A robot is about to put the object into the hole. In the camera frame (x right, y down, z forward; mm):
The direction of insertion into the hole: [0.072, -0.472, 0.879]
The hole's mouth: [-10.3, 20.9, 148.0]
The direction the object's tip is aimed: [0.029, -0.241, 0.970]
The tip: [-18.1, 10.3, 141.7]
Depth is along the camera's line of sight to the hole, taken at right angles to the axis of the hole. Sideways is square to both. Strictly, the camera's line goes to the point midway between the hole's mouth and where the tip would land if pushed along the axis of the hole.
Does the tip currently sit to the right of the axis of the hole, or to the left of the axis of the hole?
Left

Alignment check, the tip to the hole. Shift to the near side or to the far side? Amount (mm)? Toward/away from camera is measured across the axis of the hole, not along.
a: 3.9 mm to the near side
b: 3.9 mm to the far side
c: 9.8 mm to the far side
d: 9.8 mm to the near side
c

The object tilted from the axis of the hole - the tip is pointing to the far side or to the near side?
Far side
